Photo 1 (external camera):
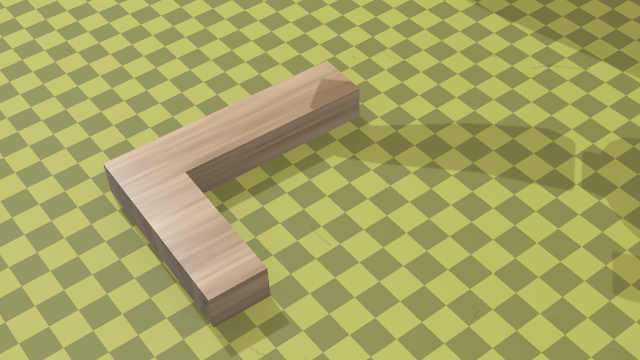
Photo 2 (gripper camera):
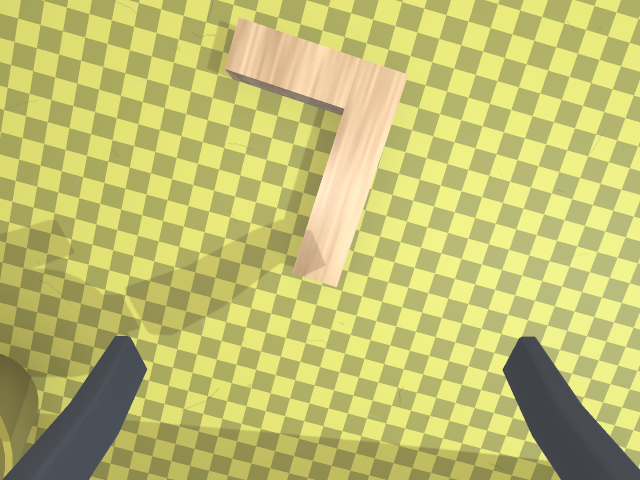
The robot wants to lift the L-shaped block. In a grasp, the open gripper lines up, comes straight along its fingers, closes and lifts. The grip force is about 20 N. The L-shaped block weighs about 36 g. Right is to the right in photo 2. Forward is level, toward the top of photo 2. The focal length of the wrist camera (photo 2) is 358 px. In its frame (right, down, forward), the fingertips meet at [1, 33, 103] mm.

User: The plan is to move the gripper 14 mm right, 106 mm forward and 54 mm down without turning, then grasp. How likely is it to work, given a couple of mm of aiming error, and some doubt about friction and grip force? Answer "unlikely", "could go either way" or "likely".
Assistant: unlikely

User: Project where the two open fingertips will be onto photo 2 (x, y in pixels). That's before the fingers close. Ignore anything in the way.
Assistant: [225, 42] and [492, 40]
